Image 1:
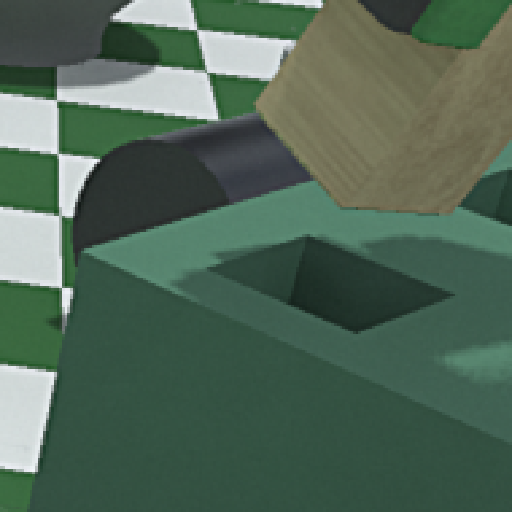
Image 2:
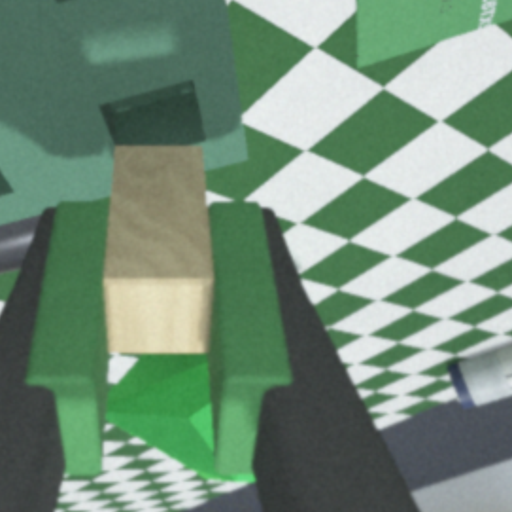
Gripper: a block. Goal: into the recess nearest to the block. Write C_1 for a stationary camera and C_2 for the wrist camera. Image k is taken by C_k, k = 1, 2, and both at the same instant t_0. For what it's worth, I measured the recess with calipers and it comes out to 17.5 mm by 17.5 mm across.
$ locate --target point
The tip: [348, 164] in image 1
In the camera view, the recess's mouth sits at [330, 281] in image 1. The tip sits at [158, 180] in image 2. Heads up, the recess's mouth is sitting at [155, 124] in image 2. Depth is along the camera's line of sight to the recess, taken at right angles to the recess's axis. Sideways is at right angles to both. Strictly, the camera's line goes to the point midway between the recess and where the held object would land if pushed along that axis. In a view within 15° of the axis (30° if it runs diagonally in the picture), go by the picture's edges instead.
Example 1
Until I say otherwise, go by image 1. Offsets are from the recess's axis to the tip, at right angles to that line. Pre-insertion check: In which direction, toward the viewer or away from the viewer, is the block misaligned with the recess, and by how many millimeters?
Away from the viewer, 2.7 mm

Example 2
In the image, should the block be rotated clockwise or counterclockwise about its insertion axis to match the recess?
counterclockwise

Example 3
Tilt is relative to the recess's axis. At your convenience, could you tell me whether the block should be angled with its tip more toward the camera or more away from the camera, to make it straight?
Toward

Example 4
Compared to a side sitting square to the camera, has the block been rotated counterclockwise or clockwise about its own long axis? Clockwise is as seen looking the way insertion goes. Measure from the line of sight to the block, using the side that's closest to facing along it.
clockwise

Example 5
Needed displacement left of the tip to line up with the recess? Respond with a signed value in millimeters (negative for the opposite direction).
-1.3

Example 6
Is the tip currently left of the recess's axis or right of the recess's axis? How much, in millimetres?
left, 1.3 mm

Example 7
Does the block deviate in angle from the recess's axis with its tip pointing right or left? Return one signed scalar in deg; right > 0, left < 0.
-20

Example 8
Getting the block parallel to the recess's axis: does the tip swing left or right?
right
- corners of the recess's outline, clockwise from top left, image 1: [204, 268], [307, 234], [456, 295], [356, 334]
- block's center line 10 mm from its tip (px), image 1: [411, 80]
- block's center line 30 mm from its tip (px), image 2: [158, 291]
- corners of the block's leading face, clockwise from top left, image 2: [119, 147], [197, 147], [195, 210], [122, 210]
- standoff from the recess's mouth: 11.0 mm
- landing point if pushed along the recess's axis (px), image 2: [149, 134]
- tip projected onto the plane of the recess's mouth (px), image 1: [319, 269]
